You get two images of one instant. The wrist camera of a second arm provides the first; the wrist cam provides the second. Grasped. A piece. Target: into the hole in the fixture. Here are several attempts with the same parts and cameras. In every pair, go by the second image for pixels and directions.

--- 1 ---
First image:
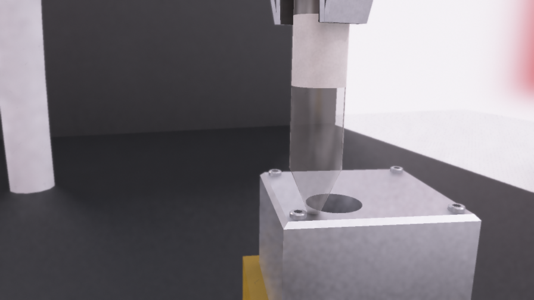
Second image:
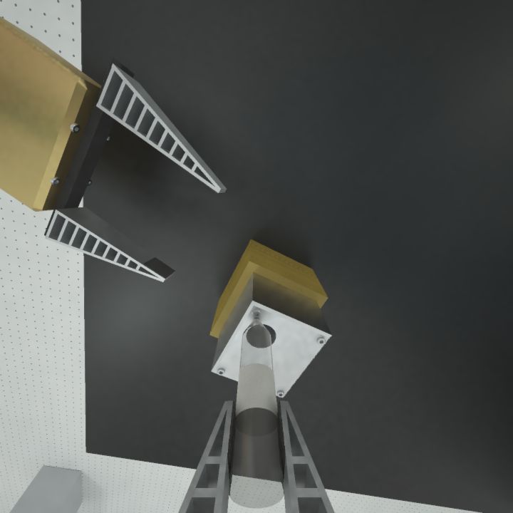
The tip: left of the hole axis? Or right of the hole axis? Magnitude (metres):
Left, 0.0028 m
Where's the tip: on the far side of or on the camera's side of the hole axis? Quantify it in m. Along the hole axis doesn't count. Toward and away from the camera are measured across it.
Camera's side, 0.0116 m

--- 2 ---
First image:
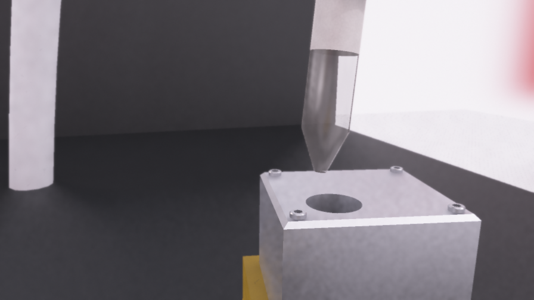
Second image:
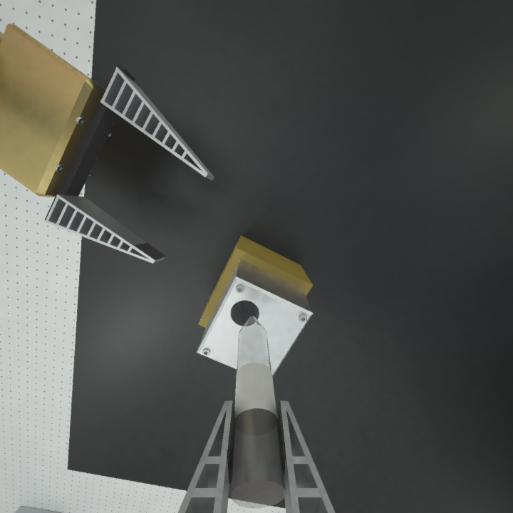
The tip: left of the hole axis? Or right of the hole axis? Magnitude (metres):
Right, 0.0049 m
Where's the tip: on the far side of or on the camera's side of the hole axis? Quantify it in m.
Camera's side, 0.0025 m

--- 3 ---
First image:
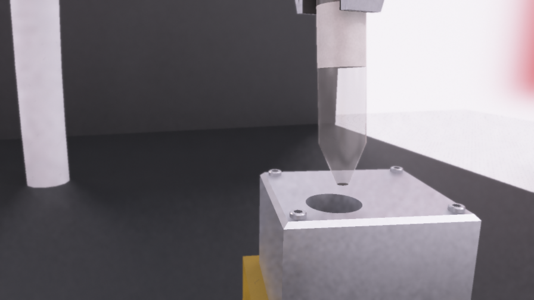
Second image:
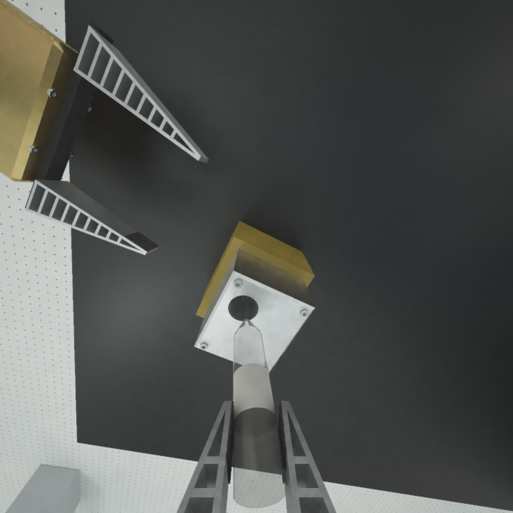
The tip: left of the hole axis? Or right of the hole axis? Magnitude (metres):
Right, 0.0026 m
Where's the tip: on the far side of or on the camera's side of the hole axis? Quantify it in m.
Far side, 0.0057 m

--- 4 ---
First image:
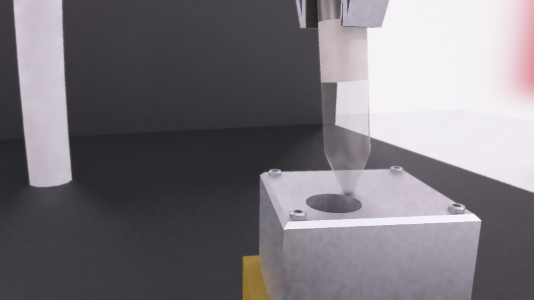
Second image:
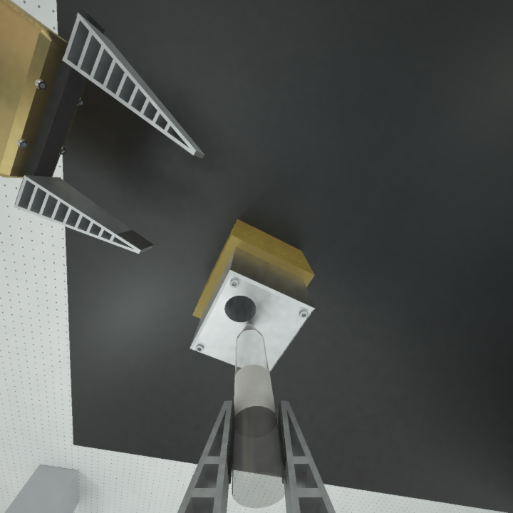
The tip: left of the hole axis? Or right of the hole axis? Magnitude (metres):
Right, 0.0062 m
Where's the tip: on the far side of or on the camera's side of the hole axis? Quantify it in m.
Far side, 0.0118 m

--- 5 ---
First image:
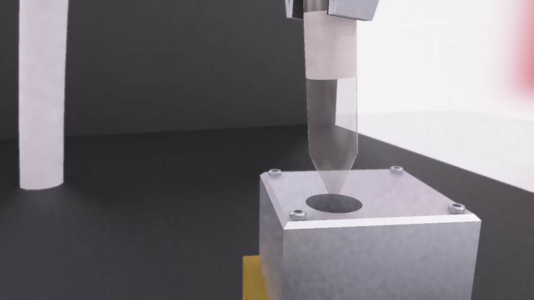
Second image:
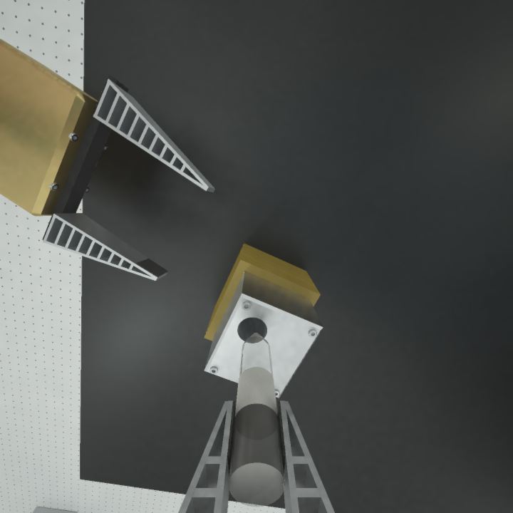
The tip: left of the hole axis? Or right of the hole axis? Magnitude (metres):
Right, 0.0023 m
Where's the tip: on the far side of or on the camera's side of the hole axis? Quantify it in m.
Far side, 0.0020 m

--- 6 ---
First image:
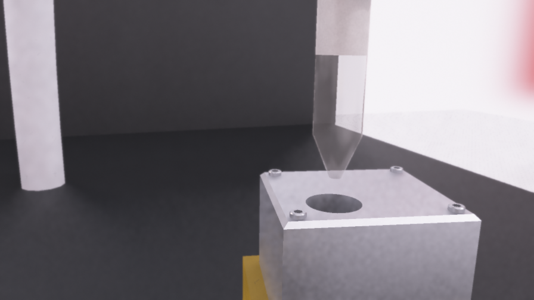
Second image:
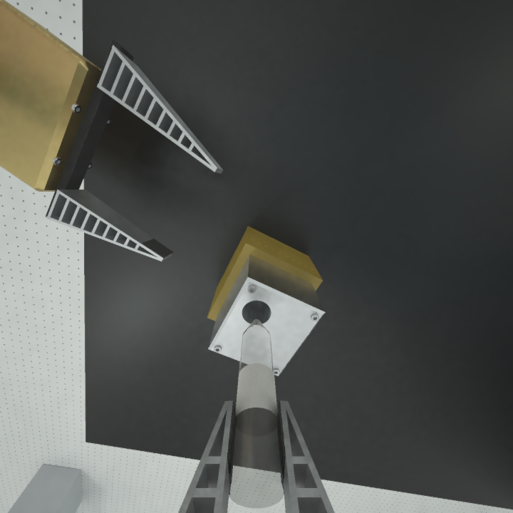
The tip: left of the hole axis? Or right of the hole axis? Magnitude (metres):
0.0000 m
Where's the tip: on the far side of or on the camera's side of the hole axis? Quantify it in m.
0.0000 m
